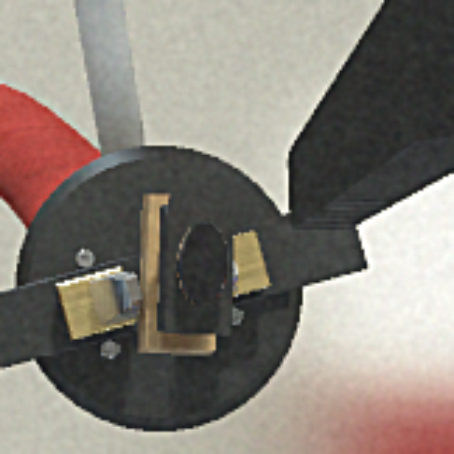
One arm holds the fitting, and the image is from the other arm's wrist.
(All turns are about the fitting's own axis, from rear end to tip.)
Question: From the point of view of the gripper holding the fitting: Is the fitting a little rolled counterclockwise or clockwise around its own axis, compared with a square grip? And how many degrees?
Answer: 17° counterclockwise
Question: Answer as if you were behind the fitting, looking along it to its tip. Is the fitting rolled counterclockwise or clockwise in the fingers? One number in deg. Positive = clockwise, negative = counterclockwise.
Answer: -17
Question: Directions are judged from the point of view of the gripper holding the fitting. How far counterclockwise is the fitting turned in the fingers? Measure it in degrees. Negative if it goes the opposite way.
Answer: 17
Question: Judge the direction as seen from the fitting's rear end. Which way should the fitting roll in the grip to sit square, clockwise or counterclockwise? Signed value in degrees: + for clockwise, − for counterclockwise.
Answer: 17
